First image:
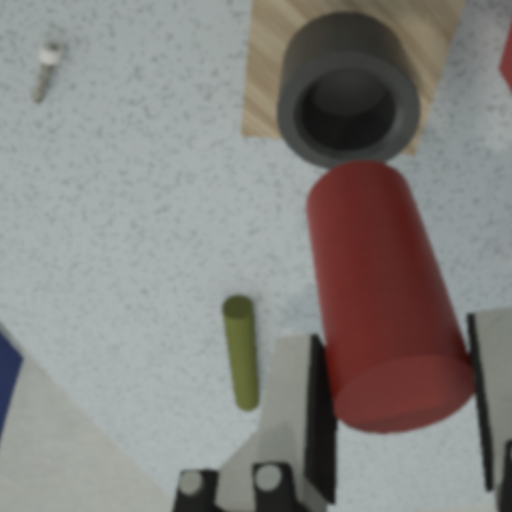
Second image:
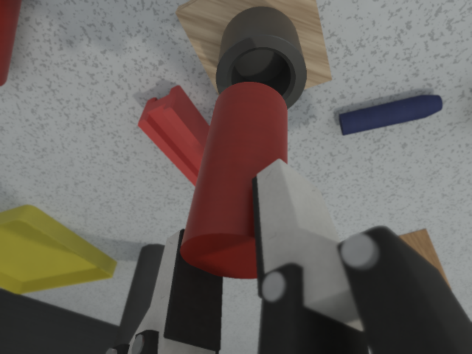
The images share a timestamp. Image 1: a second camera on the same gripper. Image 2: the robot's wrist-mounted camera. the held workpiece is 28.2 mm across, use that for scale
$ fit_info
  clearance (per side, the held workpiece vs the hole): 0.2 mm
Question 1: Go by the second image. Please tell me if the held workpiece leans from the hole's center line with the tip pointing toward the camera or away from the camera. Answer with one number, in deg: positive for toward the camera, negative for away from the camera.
4.0
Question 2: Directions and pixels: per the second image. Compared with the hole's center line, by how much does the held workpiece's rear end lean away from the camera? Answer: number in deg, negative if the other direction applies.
4.0
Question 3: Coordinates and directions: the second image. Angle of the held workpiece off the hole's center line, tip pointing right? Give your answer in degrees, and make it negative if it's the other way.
4.4
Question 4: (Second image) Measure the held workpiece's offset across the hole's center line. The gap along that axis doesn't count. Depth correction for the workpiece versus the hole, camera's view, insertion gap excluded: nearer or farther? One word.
farther
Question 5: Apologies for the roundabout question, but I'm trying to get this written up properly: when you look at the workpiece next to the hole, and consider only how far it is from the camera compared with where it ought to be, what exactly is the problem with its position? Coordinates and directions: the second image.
It's too close to the camera
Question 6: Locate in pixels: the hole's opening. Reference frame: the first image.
(348, 116)
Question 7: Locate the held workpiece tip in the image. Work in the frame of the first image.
(359, 204)
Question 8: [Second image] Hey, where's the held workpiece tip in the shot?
(250, 113)
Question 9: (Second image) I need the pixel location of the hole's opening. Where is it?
(260, 81)
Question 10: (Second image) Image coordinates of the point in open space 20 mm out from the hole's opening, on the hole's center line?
(261, 105)
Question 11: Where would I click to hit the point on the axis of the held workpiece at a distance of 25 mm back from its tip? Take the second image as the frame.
(244, 161)
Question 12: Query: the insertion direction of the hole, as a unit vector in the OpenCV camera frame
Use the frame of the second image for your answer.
[0.04, -0.73, 0.68]
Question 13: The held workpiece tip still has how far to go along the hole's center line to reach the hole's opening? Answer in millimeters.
33.9 mm
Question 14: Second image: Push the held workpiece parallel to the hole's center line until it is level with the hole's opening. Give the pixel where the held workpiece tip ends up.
(250, 70)
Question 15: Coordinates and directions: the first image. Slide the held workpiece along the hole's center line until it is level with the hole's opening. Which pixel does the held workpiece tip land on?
(353, 135)
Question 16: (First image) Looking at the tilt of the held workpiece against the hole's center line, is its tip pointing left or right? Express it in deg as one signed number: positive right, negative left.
-5.9
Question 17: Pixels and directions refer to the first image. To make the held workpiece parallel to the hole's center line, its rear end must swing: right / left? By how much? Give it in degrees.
5.9° left
